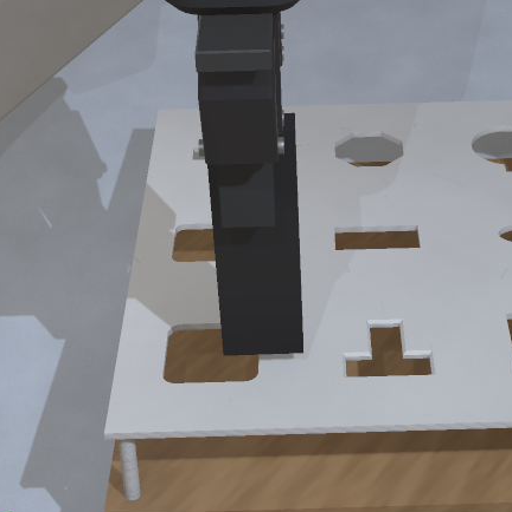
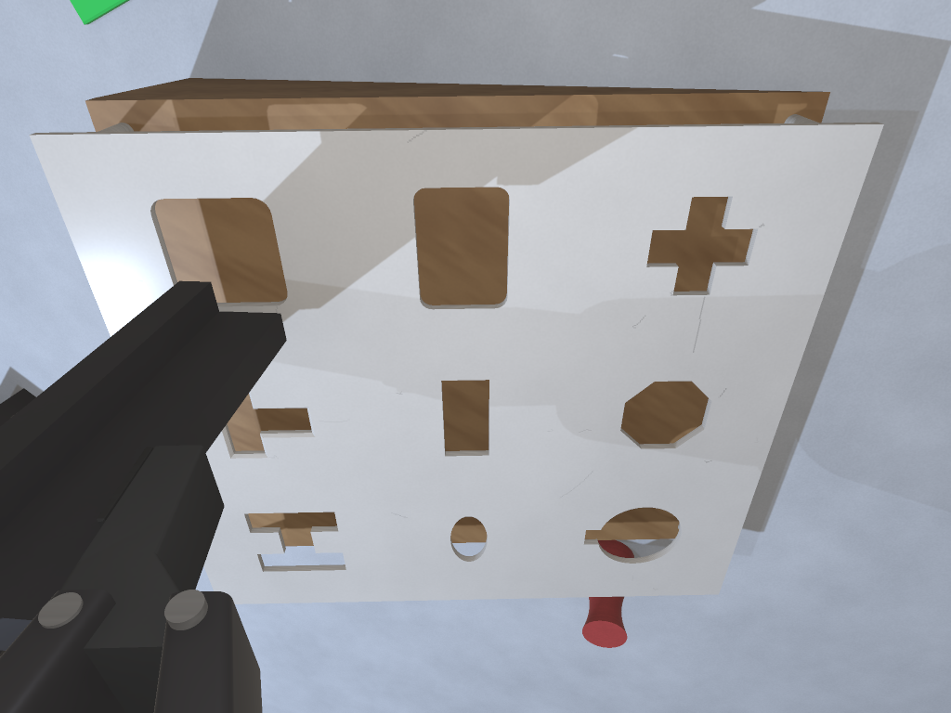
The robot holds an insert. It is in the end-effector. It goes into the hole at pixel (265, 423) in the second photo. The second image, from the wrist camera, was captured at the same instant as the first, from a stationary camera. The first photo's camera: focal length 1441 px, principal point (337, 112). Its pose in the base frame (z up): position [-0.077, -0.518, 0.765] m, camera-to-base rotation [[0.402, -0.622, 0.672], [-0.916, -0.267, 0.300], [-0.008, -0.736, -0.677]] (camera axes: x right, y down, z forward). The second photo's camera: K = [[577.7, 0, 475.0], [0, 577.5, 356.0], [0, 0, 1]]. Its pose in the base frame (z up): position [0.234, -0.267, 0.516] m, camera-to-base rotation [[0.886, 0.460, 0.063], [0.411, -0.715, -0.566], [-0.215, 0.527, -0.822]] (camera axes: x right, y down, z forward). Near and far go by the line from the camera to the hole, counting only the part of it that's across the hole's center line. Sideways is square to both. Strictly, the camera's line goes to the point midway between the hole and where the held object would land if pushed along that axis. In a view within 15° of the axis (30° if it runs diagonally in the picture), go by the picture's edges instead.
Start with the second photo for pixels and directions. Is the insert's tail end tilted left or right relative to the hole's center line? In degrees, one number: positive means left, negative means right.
5

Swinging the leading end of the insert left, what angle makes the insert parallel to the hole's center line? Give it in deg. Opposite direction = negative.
5

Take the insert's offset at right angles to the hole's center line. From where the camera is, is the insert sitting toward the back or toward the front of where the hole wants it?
front

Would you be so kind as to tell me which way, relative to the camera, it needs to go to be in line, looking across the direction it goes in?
Away from the camera
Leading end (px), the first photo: (263, 326)
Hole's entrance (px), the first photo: (386, 347)
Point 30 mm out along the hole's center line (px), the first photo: (387, 271)
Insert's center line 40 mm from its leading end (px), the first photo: (258, 232)
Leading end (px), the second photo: (238, 325)
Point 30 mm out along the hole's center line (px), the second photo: (234, 493)
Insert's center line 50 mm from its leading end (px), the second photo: (126, 450)
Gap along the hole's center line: 8 mm
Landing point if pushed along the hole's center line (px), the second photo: (247, 312)
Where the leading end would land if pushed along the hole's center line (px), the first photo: (264, 345)

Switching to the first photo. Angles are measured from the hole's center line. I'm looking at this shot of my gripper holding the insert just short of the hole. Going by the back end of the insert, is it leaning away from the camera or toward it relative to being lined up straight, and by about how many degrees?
Toward the camera, 6°

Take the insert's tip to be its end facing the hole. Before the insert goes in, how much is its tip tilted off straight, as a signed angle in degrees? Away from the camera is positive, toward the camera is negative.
+6°

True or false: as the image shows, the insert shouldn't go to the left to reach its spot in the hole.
True

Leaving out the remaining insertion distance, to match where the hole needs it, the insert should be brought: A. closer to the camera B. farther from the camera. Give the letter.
A
